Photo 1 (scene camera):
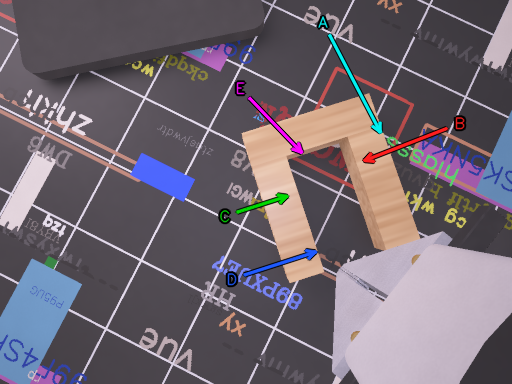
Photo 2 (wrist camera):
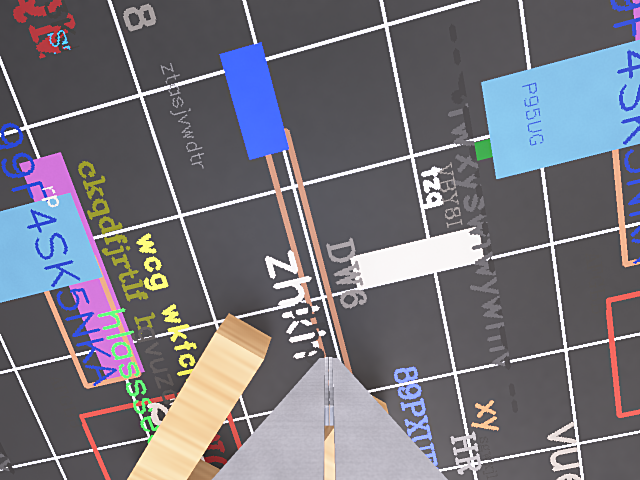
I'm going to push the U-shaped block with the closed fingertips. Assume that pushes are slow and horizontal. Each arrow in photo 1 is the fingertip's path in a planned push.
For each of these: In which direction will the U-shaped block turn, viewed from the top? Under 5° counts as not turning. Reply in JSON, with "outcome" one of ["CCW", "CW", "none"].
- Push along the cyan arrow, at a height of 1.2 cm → {"outcome": "CW"}
